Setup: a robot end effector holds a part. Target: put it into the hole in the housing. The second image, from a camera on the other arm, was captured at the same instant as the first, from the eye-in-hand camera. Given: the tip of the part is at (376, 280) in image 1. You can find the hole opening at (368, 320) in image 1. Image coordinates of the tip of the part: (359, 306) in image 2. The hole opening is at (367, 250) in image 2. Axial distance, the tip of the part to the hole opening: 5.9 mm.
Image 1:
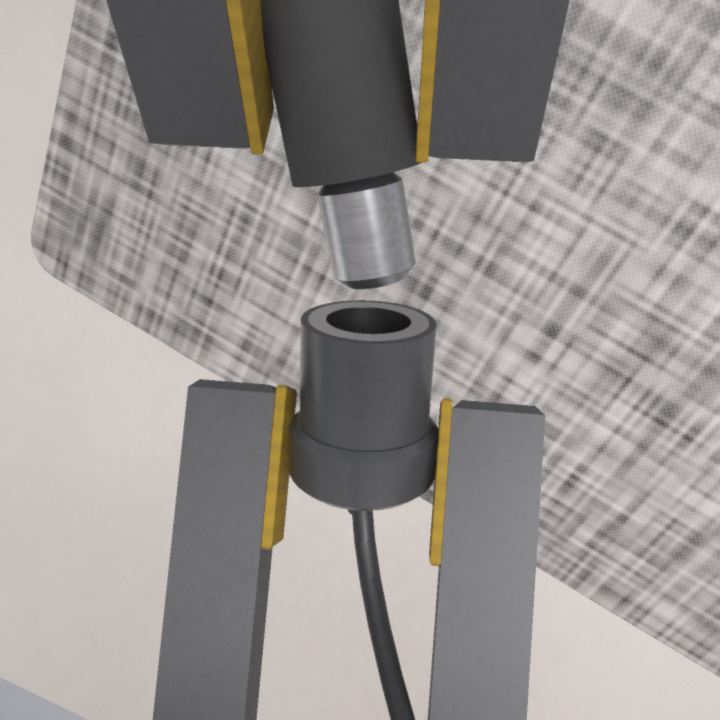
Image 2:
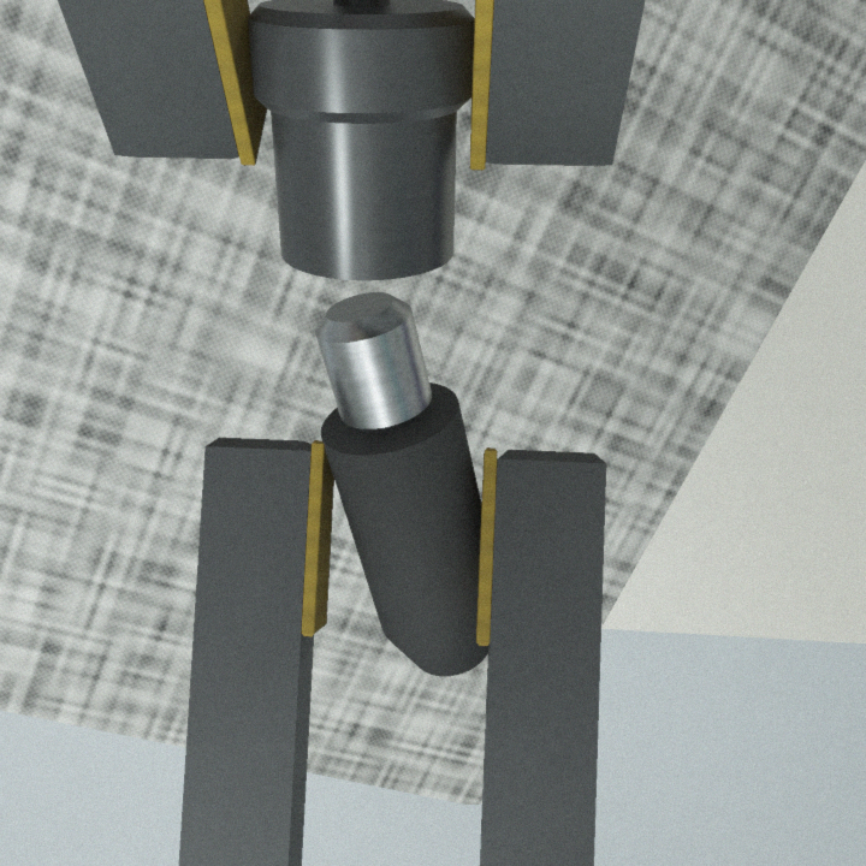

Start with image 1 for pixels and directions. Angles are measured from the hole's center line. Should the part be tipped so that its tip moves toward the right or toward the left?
Its tip should move toward the left.
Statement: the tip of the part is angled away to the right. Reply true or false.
true
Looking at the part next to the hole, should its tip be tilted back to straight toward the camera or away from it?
Its tip should be tilted back away from the camera.
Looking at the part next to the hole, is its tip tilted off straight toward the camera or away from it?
Its tip is tilted off toward the camera.
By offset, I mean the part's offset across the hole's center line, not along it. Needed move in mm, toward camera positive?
-1.3 mm
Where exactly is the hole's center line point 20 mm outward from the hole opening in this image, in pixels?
(375, 169)
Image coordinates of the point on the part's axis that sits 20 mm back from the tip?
(348, 123)
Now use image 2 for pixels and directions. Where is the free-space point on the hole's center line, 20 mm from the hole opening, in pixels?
(371, 414)
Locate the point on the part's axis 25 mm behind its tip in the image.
(410, 492)
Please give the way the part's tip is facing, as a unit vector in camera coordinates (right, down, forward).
[-0.21, -0.85, -0.49]
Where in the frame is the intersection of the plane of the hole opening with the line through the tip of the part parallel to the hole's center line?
(358, 254)
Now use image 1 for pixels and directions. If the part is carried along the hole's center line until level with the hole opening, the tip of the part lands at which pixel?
(374, 323)
